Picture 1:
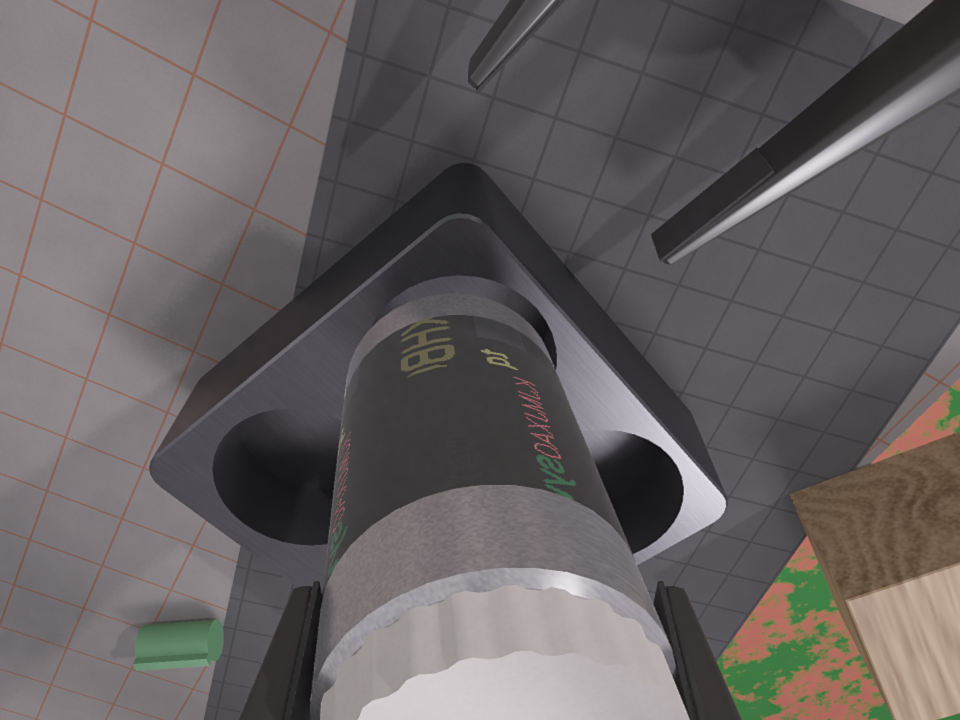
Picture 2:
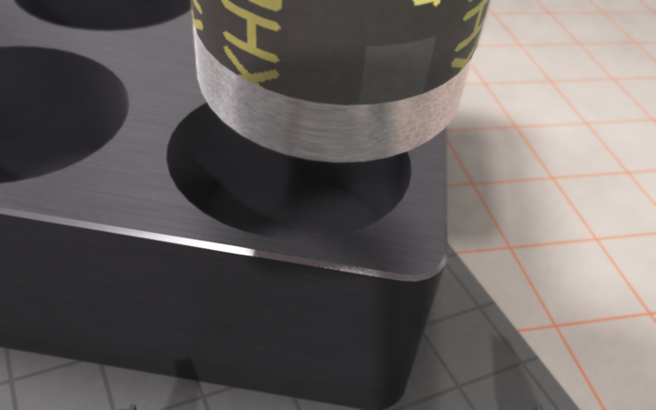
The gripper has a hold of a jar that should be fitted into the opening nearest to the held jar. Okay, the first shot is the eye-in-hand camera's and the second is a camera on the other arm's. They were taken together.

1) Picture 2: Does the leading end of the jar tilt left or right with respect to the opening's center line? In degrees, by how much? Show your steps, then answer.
Leading end at (330, 75)
10 mm back along its center line: (334, 38)
If it were straight, that would be at (335, 35)
The difference has a component of 1.1 px left
At about 4.62 px/mm, that's 1.1 / 4.62 = 0.2 mm
Its tail end leans asin(0.2 / 10) = 1° that way, so its leading end points right
Answer: right, 1°
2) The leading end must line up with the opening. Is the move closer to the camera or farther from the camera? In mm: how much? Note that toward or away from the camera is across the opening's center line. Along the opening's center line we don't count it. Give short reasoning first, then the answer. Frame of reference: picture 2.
Picture 2: leading end at (330, 75), opening at (291, 153)
Picture 1: leading end at (450, 386), opening at (460, 363)
Let g be the gap along the axis, d the offset away from picture 2's camera, and s the offset to the right in picture 2
s ≈ 7.4 mm
In picture 2 it looks 18.5 mm out along the axis: 0.79 g + 0.61 d - 0.02 s = 18.5
In picture 1 it looks -2.7 mm across the axis (right is positive): -0.67 d - 0.74 s = -2.7
Solving: g = 26.8 mm, d = -4.1 mm
Answer: farther, 4.1 mm
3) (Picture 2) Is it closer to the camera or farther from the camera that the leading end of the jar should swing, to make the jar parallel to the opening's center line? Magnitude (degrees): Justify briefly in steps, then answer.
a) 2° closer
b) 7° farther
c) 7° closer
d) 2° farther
If it were straight, the jar would be seen about 59° from end-on
It's seen about 52° from end-on
Its tail end leans 59 - 52 = 7° closer to the camera, so its leading end points farther from the camera
Answer: c
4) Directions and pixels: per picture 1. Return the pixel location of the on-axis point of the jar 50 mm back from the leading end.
(465, 490)
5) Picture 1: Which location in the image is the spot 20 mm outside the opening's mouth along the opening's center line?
(459, 397)
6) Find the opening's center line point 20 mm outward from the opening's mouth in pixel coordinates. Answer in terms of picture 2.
(297, 87)
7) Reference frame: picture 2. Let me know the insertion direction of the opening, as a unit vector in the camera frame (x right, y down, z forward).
[-0.11, 0.74, 0.66]
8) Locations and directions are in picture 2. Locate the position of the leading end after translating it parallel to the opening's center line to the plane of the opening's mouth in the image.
(319, 167)
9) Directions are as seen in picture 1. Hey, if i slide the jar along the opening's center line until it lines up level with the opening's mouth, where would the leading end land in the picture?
(453, 341)
